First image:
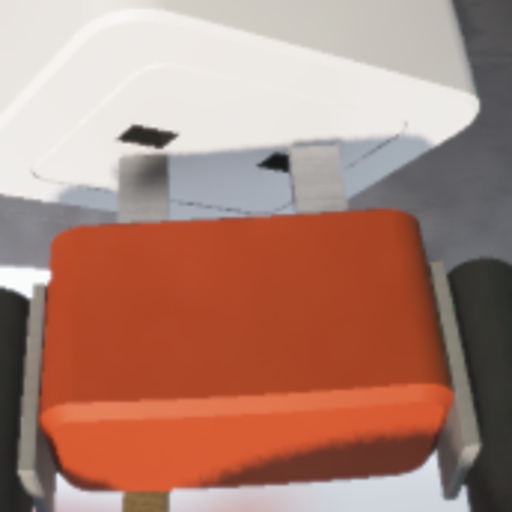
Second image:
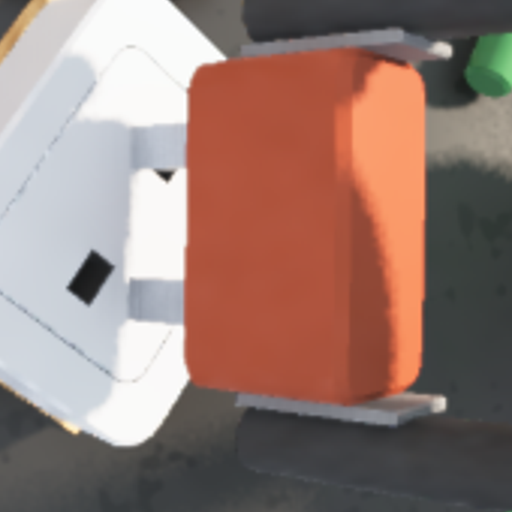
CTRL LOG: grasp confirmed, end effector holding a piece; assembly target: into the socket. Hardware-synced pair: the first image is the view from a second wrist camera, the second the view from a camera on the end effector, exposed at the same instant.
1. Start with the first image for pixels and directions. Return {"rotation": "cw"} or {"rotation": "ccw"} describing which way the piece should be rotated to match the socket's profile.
{"rotation": "cw"}

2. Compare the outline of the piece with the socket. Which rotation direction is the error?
Counterclockwise

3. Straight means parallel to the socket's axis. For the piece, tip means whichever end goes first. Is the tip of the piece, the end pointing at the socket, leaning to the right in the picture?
Yes

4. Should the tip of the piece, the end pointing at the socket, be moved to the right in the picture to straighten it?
No

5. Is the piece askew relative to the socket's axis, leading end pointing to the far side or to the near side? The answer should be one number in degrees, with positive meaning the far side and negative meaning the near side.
17

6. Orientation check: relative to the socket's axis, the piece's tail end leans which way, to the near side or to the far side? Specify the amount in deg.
near side, 17°

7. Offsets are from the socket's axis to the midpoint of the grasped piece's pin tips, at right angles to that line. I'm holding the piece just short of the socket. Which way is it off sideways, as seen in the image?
Right.

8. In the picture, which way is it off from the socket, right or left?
right
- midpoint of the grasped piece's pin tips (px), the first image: (228, 158)
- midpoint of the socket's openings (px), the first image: (219, 150)
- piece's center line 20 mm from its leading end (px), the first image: (237, 285)
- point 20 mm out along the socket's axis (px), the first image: (237, 296)
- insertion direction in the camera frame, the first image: [-0.08, -0.87, 0.48]
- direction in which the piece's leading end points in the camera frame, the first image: [0.00, -0.71, 0.71]
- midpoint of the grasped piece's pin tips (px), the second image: (136, 223)
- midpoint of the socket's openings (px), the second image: (130, 216)
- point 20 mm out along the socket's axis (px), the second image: (208, 225)
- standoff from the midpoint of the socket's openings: 1.4 mm
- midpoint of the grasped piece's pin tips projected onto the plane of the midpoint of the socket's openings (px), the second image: (132, 222)
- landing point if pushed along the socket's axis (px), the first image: (227, 149)
